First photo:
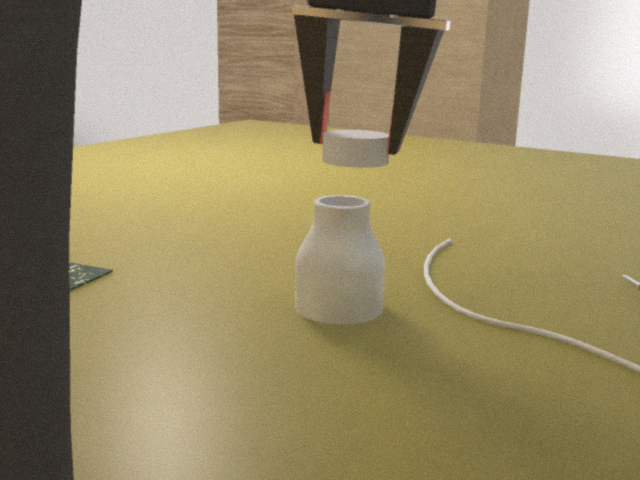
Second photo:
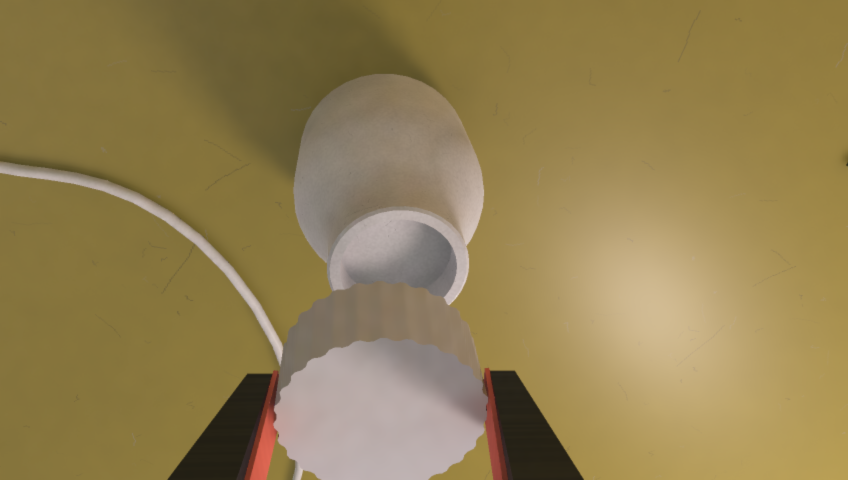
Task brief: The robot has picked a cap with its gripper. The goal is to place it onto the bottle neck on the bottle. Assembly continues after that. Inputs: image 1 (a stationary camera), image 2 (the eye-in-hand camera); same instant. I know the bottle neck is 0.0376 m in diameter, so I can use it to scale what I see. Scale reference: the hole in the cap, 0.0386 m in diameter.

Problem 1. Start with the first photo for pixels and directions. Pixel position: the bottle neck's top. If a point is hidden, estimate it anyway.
[342, 201]

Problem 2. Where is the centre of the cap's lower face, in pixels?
[355, 161]

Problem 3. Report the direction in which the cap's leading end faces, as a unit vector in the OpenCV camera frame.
[-0.03, 0.96, 0.27]

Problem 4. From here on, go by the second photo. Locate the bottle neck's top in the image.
[398, 270]

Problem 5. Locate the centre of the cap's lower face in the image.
[379, 359]

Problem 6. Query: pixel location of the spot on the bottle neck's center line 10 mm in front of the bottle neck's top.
[401, 293]

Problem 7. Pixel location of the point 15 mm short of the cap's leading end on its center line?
[382, 407]

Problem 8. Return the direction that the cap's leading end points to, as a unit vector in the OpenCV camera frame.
[-0.09, -0.52, 0.85]

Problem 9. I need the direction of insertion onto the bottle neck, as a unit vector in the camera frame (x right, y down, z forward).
[-0.10, -0.51, 0.85]

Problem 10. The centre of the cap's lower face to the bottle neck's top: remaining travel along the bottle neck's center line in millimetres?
25.9 mm

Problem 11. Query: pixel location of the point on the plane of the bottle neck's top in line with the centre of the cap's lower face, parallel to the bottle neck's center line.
[375, 293]

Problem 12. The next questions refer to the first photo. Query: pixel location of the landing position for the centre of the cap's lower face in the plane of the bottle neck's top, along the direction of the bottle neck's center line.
[353, 199]

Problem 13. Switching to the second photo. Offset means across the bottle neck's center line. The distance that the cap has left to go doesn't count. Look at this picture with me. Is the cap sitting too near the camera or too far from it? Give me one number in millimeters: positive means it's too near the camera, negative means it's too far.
-6.6 mm

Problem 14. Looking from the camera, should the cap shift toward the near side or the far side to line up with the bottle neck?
Near side

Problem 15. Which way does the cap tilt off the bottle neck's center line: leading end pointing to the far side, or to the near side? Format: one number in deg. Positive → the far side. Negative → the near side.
-1

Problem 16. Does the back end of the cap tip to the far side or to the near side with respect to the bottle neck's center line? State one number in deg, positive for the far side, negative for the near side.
+1

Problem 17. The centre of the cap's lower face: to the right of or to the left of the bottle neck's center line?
left

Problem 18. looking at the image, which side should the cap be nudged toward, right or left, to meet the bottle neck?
right

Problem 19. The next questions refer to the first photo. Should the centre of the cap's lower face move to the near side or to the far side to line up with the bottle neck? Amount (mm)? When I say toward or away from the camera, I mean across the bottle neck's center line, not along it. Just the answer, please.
near side, 5.2 mm

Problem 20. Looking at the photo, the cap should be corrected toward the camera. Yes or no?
Yes
